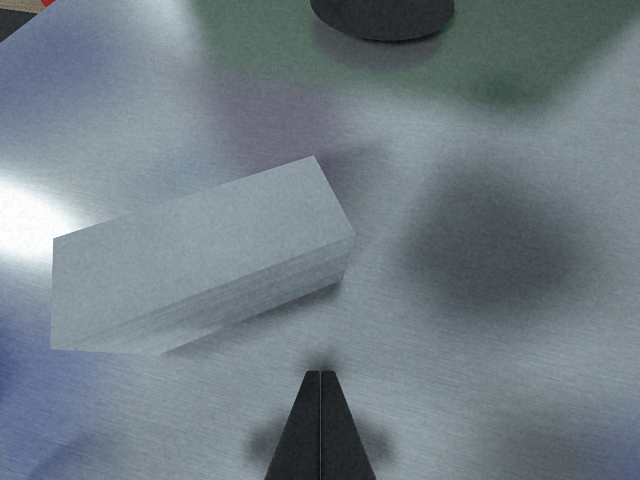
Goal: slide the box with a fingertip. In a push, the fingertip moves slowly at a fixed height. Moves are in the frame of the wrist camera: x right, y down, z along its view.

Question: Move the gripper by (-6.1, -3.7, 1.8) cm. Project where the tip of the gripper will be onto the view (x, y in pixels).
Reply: (209, 297)

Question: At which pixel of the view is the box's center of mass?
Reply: (229, 263)

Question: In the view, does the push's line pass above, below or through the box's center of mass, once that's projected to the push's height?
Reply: Below it

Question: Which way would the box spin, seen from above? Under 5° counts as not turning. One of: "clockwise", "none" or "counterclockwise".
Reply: clockwise

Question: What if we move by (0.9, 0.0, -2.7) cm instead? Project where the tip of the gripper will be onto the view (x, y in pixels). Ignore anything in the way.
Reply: (343, 421)

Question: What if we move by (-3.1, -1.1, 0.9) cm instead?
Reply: (261, 352)
